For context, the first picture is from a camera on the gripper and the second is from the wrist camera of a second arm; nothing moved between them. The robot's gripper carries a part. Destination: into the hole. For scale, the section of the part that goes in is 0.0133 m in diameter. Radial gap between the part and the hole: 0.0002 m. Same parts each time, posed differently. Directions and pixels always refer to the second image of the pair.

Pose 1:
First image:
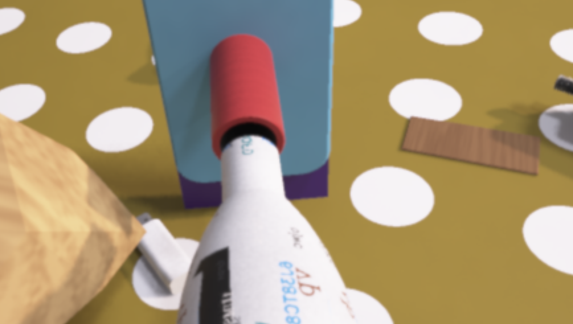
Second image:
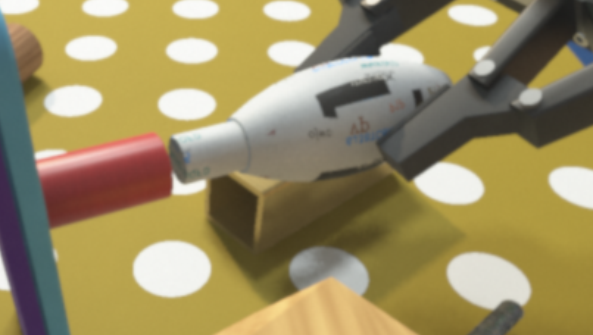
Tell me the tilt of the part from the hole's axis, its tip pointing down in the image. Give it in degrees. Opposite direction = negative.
0.0

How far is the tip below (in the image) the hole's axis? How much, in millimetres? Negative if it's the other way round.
0

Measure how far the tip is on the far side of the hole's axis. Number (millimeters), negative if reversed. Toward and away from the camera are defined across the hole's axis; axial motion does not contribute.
0

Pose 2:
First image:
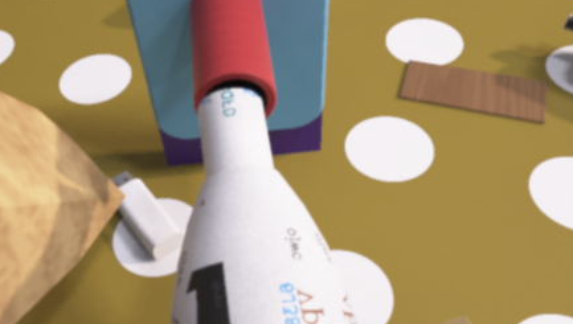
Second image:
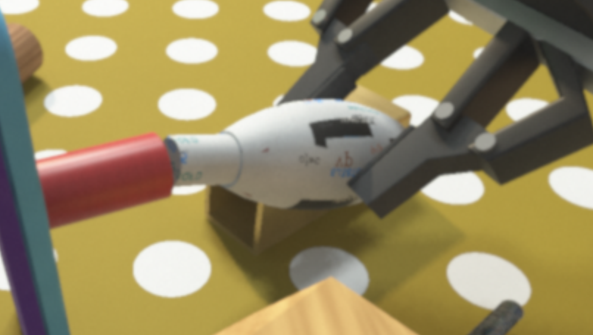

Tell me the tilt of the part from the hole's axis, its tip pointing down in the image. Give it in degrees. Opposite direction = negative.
-10.3

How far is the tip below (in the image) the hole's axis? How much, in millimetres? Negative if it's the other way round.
0

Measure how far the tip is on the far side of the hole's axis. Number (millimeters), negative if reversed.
-2

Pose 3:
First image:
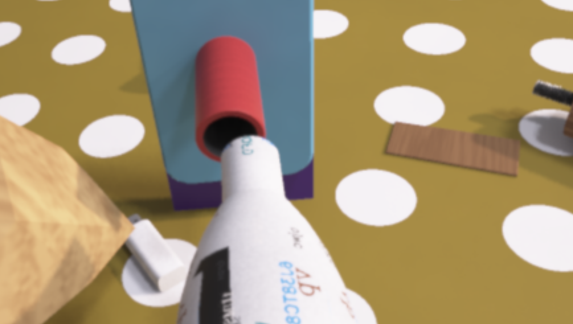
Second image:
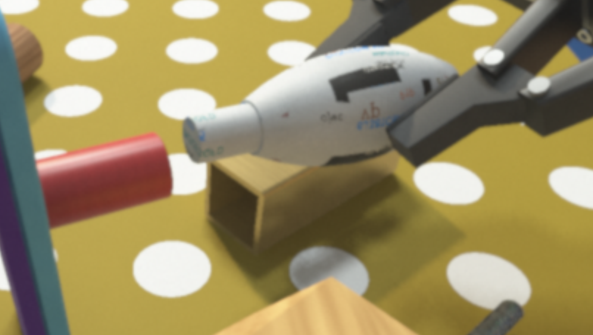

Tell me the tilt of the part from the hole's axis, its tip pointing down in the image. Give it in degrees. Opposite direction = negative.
-1.9

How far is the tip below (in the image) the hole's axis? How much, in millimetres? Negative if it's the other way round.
-4

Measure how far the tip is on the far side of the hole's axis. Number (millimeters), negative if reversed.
2

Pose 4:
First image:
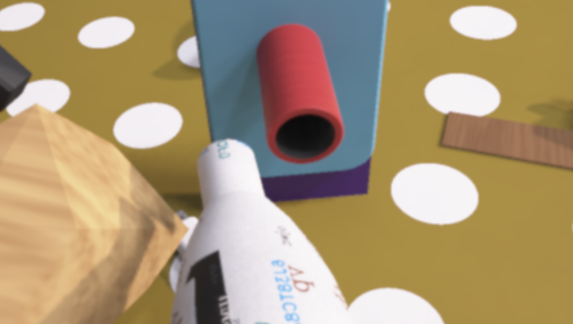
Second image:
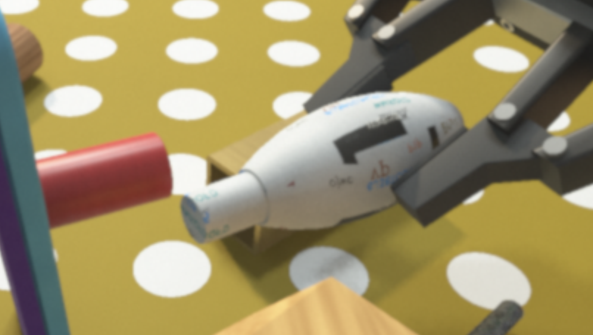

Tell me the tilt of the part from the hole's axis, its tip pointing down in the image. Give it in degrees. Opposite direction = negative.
4.1

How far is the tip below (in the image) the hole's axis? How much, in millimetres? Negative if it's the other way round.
15

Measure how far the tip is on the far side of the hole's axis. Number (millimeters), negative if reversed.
-11

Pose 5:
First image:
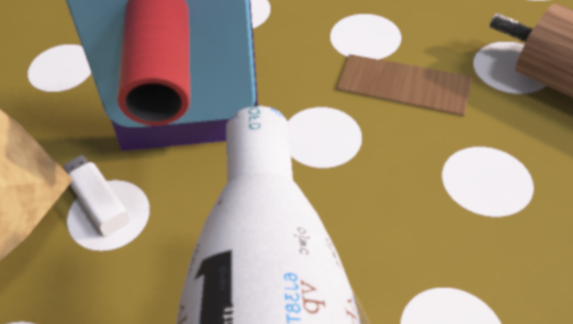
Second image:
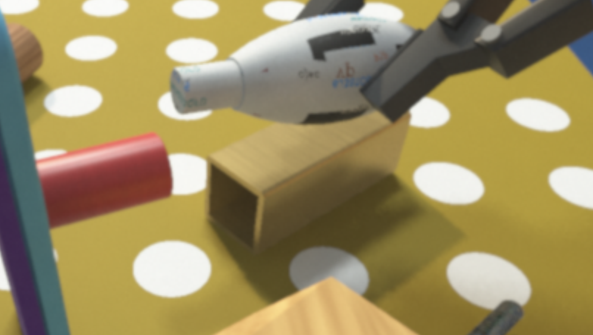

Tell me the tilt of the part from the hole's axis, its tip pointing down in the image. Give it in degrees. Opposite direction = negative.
-4.0

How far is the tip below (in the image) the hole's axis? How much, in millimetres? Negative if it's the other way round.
-18

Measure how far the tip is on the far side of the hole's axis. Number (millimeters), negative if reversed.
17
